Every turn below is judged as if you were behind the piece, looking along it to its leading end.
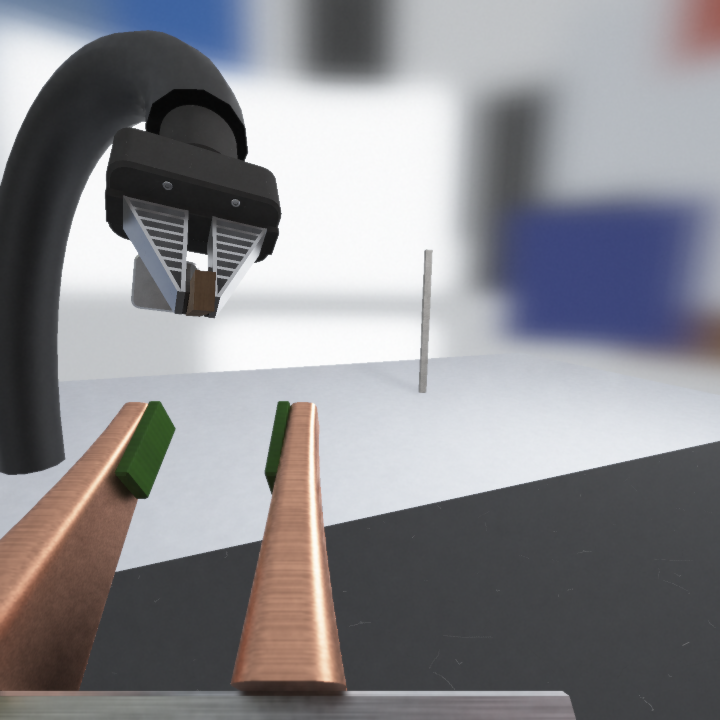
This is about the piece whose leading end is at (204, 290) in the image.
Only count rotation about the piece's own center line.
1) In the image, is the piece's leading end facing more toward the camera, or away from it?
Toward
